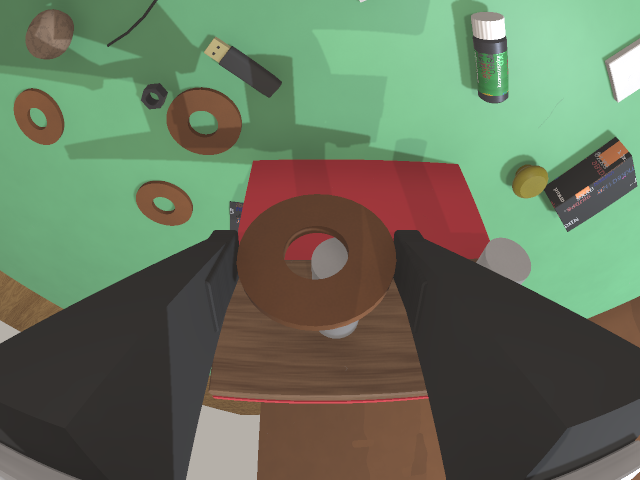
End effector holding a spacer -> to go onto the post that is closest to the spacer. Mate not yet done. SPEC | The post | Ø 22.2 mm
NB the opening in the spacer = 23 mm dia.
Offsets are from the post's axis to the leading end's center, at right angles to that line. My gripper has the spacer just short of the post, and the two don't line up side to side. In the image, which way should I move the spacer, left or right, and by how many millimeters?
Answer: Right, 9 mm
